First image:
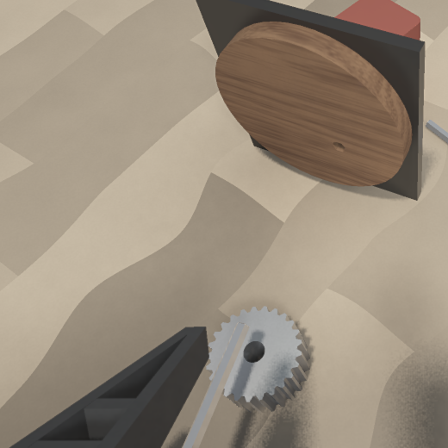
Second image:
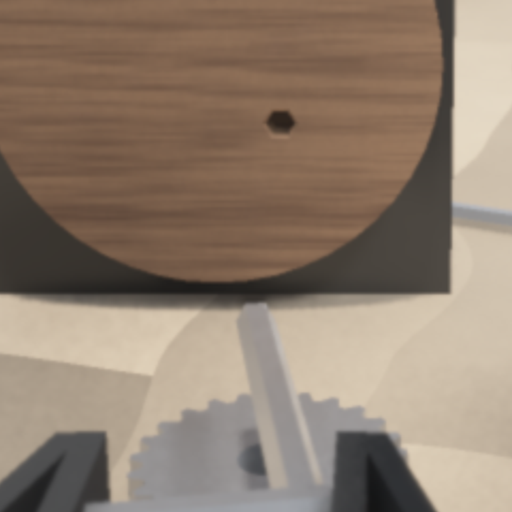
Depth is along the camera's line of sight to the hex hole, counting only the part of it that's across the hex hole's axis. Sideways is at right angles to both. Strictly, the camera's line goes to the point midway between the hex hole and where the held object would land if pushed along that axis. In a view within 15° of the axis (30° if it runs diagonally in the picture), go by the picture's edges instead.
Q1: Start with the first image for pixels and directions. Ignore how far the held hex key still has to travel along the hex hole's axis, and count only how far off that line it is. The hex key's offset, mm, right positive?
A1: 2 mm

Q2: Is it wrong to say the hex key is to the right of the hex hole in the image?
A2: No

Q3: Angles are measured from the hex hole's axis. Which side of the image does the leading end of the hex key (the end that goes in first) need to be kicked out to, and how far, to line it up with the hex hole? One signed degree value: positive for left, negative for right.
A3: -6°

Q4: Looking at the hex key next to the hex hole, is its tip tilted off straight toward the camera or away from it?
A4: Its tip is tilted off away from the camera.
